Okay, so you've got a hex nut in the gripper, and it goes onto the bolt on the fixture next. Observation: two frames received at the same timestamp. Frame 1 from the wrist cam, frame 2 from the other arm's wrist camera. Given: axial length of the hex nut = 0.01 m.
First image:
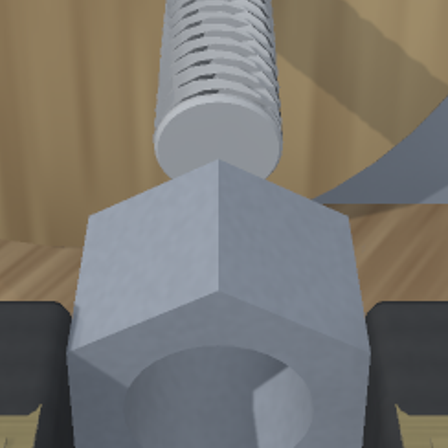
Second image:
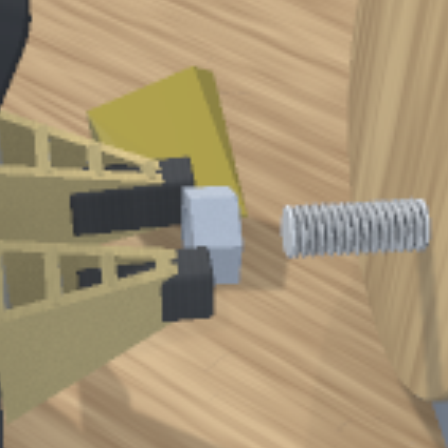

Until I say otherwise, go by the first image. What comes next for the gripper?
It's lined up and straight, so slide it straight on.
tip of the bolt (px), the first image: (218, 149)
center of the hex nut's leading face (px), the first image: (218, 266)
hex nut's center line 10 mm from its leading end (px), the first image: (218, 407)
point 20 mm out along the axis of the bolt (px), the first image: (218, 388)
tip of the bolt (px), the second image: (286, 231)
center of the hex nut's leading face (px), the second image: (234, 234)
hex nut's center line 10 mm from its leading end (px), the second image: (188, 236)
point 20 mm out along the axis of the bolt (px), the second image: (194, 236)
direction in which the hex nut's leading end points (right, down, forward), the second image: [1.00, -0.05, 0.03]
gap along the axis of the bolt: 11 mm
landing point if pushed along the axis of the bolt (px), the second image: (286, 231)
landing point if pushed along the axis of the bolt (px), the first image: (218, 148)
